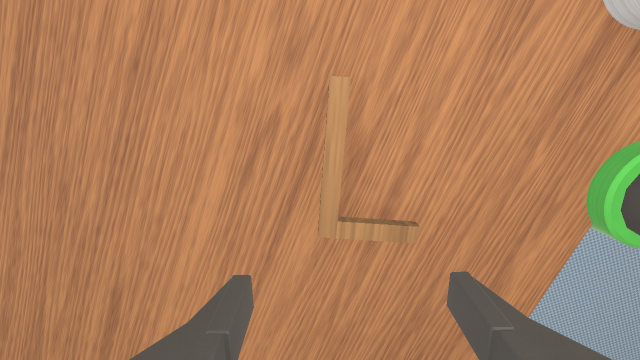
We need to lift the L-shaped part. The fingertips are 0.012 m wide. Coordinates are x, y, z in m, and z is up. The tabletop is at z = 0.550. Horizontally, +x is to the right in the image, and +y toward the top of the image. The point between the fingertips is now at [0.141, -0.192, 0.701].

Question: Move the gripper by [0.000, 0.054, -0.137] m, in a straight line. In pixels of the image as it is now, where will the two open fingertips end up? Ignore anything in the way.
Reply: [286, 117] and [383, 115]

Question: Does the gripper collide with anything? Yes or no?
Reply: No
